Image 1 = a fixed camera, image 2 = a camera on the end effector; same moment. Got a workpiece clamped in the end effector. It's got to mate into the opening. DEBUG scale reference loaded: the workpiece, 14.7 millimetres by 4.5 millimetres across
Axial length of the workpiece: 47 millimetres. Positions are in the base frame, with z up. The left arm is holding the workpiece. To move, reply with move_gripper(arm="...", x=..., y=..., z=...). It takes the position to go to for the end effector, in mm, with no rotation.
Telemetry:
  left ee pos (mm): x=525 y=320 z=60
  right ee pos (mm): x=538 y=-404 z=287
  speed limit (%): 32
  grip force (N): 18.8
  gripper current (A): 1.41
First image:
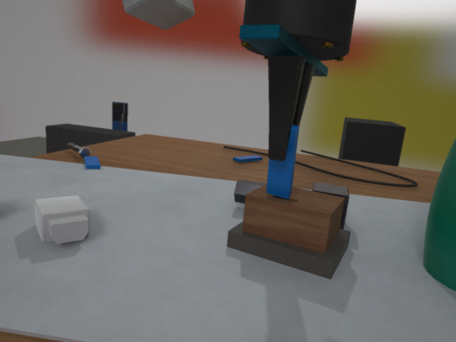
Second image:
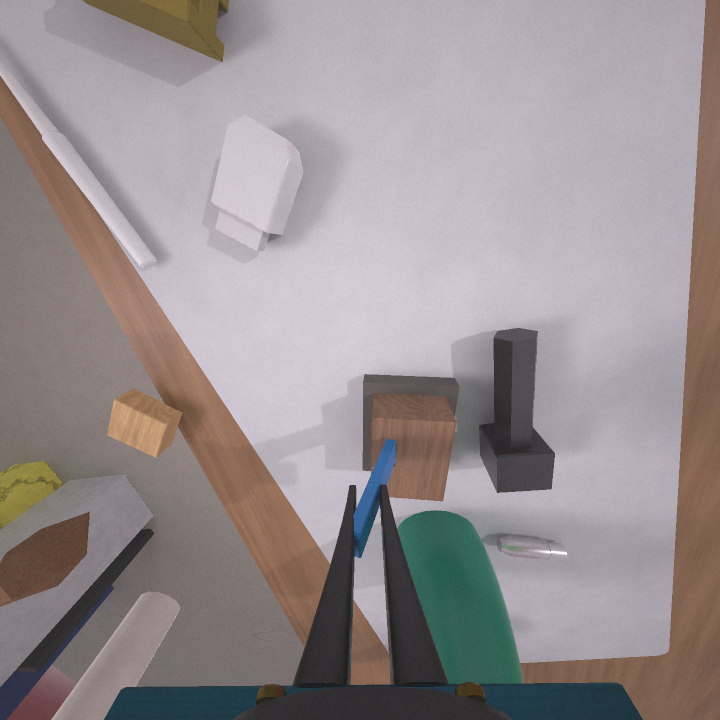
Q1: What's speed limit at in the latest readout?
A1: 32%
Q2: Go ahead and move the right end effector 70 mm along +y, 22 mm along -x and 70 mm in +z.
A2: move_gripper(arm="right", x=516, y=-334, z=357)
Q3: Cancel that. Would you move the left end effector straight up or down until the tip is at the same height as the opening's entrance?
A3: move_gripper(arm="left", x=525, y=320, z=59)
